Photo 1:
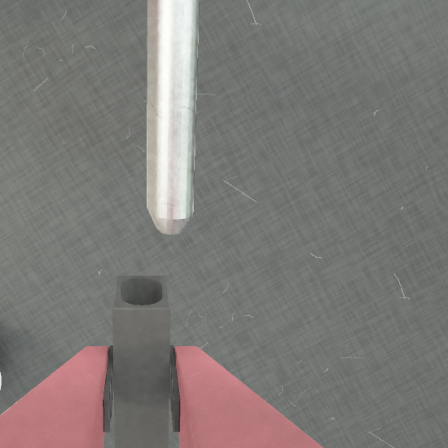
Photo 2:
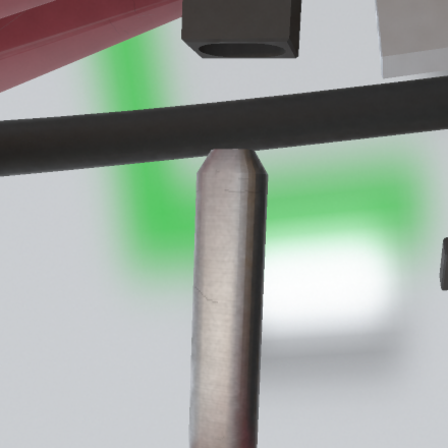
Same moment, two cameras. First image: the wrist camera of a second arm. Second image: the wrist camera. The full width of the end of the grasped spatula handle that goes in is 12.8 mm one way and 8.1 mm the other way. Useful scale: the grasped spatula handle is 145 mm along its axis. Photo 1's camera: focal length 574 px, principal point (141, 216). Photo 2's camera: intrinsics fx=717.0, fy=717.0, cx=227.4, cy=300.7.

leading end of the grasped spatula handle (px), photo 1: (169, 228)
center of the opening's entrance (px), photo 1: (141, 290)
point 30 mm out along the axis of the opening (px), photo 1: (141, 156)
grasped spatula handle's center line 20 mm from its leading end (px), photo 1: (170, 132)
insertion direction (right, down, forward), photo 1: [0.00, 0.95, 0.31]
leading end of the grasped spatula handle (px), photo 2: (232, 150)
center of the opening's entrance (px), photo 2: (241, 50)
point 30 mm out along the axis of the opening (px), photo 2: (233, 239)
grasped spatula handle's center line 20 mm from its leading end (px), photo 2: (228, 267)
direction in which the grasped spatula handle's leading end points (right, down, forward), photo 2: [0.03, -0.99, -0.12]
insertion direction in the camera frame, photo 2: [0.05, -0.99, -0.12]
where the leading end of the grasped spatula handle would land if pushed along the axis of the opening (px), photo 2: (237, 58)
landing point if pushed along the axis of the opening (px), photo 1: (168, 294)

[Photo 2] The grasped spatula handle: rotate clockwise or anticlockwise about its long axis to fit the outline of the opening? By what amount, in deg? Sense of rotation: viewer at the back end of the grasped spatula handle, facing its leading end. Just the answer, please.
16° clockwise

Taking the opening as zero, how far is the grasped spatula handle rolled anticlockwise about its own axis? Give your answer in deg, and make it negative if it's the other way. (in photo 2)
16

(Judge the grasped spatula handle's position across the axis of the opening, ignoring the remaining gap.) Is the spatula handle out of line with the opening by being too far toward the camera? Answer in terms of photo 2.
No

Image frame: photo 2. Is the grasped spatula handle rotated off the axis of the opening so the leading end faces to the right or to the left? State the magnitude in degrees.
1° left

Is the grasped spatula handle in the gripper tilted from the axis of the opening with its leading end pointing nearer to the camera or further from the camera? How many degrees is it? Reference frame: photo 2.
0°

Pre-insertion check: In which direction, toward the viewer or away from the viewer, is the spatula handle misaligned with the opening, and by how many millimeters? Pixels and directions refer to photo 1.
Toward the viewer, 2 mm
